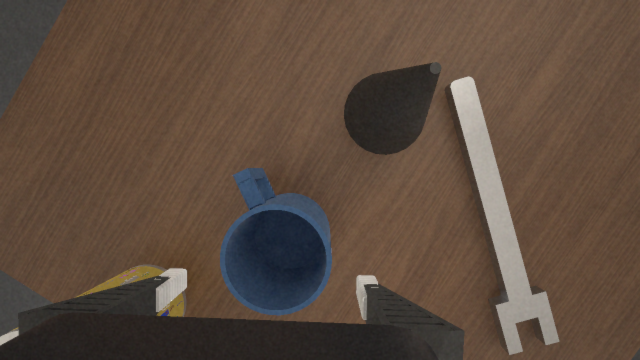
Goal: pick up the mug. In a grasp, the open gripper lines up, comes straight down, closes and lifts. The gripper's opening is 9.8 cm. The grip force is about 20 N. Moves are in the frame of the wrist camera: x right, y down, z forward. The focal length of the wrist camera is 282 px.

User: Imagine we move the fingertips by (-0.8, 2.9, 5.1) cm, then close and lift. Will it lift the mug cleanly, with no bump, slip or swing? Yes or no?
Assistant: No

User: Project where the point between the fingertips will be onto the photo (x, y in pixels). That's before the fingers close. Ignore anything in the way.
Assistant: (271, 295)

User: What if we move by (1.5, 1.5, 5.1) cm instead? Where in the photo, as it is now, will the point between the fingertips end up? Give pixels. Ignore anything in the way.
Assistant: (302, 277)

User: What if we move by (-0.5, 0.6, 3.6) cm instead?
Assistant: (273, 272)

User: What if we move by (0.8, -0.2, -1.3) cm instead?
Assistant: (282, 286)

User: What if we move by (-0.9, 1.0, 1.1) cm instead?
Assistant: (259, 290)
